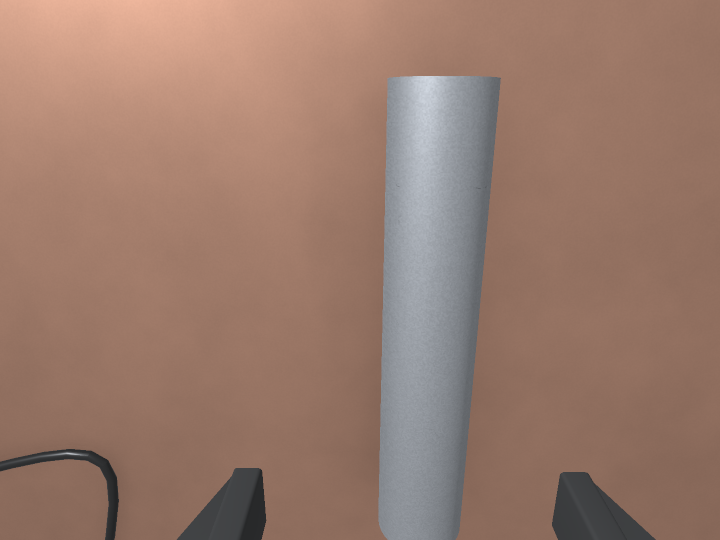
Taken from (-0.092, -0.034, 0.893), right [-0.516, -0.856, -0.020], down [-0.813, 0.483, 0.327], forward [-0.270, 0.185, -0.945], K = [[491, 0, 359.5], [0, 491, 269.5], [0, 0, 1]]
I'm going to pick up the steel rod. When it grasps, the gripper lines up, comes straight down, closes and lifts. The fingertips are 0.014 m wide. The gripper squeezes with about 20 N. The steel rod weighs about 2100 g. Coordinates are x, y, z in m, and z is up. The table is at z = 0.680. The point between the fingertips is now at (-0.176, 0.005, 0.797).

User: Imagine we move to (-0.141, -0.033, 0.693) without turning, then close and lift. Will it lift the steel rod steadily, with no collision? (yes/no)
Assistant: no

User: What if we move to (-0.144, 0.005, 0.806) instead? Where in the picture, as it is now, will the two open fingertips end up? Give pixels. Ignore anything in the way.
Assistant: (171, 421) and (507, 425)

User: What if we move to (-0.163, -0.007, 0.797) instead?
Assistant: (273, 437) and (578, 440)

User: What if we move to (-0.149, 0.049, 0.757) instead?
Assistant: (134, 398) and (352, 400)
